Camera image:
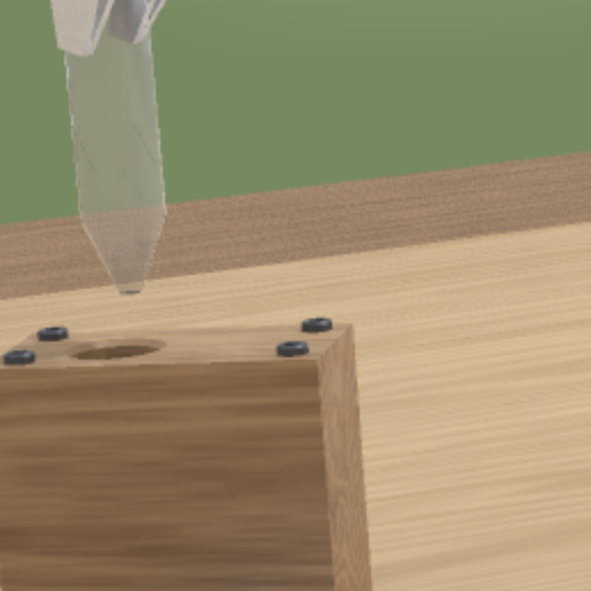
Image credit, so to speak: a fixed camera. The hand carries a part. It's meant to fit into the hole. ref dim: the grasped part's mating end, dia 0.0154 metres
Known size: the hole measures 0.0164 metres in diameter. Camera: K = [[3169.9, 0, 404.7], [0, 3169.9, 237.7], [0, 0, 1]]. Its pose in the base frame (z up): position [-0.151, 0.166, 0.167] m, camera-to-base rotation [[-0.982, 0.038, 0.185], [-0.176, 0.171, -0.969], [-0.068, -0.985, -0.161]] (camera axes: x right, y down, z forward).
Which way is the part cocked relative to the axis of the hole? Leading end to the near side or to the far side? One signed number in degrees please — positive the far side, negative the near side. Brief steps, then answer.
If it were straight, the part would be seen about 80° from end-on
It's seen about 81° from end-on
Its tail end leans 81 - 80 = 1° to the far side, so its leading end points to the near side
Final answer: -1
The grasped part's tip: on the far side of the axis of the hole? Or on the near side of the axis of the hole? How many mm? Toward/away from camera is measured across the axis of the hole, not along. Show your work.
Leading end at (130, 292), hole at (114, 348)
Gap along the axis ≈ 9.0 mm
Pushed straight in, it lands at (134, 341)
Its miss has a component of 5.6 px to the far side
Scale that way ≈ 1.04 px/mm
Offset = 5.6 / 1.04 = 5.4 mm
Final answer: 5.4 mm to the far side
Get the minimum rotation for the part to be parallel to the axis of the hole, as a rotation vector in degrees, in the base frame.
[-1, -1, 0]
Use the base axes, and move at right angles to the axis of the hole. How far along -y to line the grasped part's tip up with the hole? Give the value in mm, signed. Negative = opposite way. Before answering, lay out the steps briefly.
Move right ≈ -3.7 mm, along [-0.96, -0.28, 0.00]
Move to the far side ≈ -5.4 mm, along [0.28, -0.96, 0.00]
y: -3.7 × -0.28 + -5.4 × -0.96 = 6.2 mm
Final answer: -6.2
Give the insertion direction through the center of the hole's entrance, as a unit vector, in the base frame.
[0.00, 0.00, -1.00]
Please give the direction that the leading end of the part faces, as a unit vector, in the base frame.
[-0.01, 0.01, -1.00]
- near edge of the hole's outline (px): (115, 357)
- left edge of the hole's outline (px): (68, 352)
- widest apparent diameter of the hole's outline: 91 px
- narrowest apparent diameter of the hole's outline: 17 px
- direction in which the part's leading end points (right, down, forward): [0.08, 0.99, 0.15]
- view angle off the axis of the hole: 79°
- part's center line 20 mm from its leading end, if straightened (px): (121, 182)
